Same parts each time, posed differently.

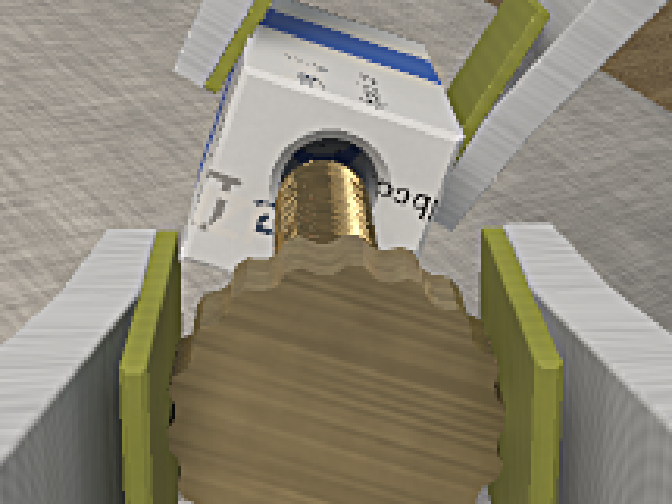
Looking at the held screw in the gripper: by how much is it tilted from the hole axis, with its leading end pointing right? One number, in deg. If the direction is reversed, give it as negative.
0

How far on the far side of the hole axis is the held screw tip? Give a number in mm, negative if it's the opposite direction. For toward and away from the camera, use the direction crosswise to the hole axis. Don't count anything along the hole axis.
2
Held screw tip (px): (322, 203)
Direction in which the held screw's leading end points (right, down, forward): [-0.01, -0.26, 0.96]

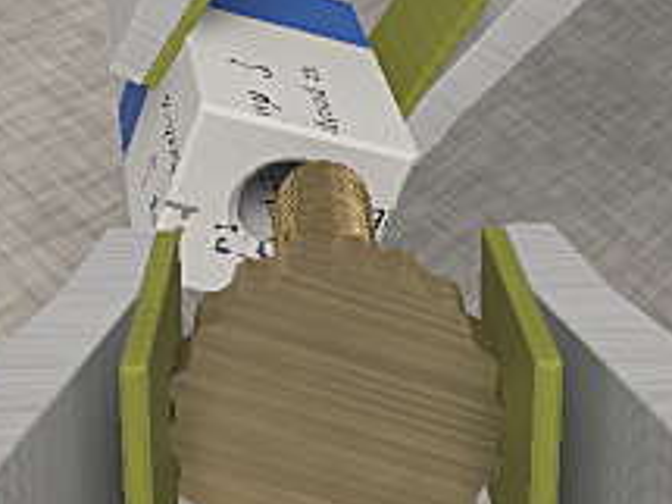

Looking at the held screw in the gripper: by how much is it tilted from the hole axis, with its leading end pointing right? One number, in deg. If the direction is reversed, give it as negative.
4

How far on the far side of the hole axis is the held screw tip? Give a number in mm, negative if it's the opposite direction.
-1
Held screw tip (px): (322, 203)
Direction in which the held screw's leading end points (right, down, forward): [-0.01, -0.26, 0.96]

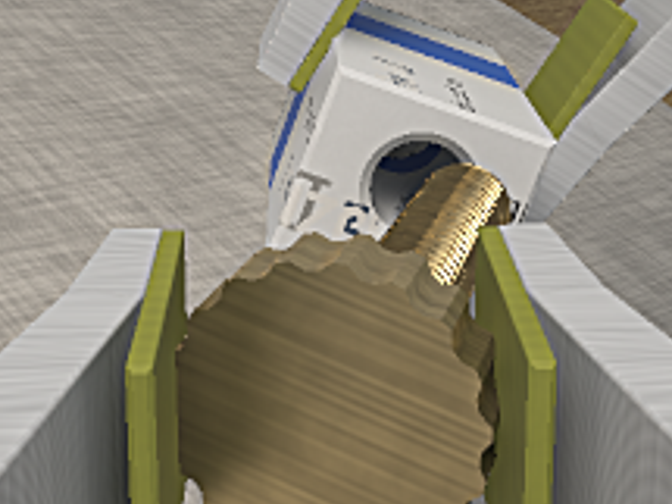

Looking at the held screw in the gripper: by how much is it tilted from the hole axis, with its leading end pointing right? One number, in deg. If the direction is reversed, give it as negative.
16

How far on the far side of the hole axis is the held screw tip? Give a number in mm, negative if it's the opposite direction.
3
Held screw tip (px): (465, 207)
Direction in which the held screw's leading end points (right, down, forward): [0.28, -0.25, 0.92]
